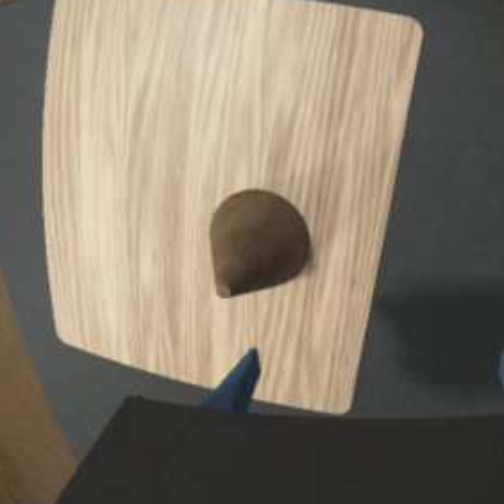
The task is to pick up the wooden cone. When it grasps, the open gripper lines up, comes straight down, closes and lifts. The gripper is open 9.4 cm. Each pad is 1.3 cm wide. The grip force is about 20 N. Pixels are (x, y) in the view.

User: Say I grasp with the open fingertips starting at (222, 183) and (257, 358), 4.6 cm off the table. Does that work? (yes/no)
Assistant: yes
